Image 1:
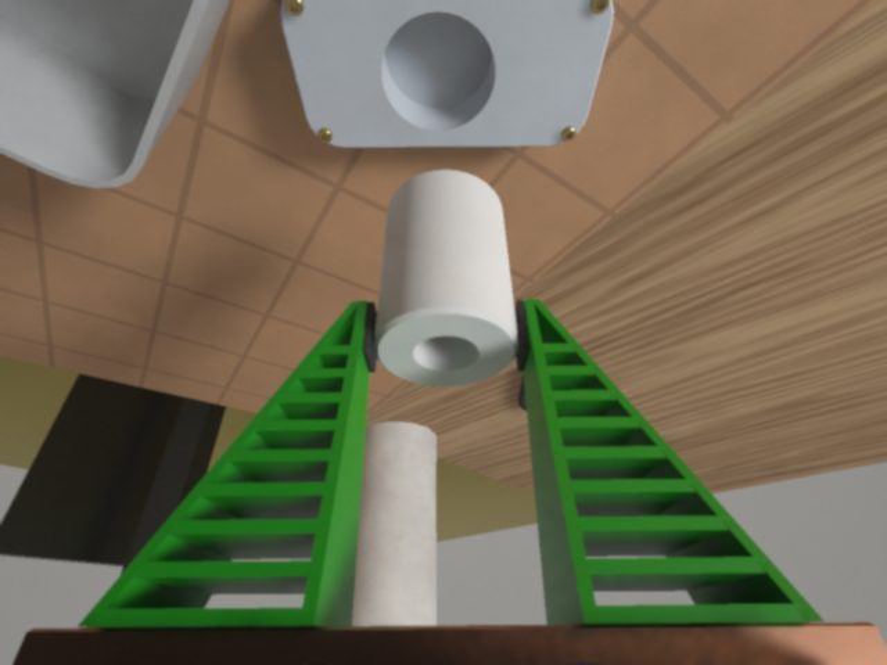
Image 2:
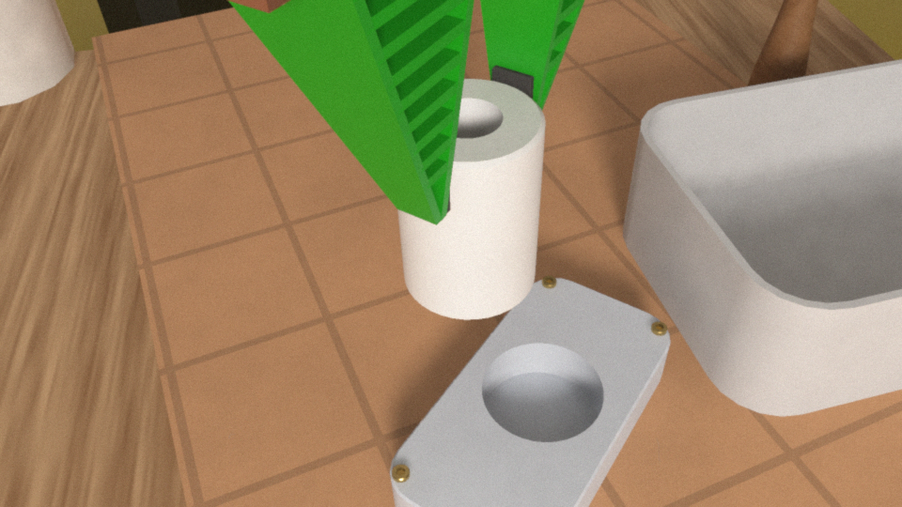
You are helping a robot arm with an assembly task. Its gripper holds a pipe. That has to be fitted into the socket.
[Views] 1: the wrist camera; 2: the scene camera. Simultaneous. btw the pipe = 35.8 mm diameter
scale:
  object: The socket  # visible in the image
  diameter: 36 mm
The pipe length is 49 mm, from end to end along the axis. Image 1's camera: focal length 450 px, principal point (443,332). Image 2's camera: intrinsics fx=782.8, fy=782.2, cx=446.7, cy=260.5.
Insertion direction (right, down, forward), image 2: [0.03, 0.72, 0.70]
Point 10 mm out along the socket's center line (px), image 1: (438,93)
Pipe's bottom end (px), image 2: (469,270)
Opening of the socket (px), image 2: (542,389)
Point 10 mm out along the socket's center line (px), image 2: (544,369)
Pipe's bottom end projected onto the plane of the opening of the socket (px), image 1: (444,146)
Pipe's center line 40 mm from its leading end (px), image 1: (445,323)

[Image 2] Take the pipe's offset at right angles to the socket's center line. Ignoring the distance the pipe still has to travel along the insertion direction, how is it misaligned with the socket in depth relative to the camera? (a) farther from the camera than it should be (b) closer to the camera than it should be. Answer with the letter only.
a

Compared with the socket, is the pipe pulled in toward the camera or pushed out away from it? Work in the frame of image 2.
Pushed out
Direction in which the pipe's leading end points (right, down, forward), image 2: [0.03, 0.72, 0.70]
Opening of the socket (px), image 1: (438,77)

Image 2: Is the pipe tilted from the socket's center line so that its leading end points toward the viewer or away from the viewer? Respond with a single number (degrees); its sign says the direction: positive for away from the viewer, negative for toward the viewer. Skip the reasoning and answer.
0
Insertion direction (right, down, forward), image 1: [-0.01, -0.82, 0.57]
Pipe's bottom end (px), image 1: (444,219)
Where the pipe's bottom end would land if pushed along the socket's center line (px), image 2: (470,359)

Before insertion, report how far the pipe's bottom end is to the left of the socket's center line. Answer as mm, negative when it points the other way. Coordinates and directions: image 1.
-1.7

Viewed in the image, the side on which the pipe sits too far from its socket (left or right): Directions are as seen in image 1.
Right
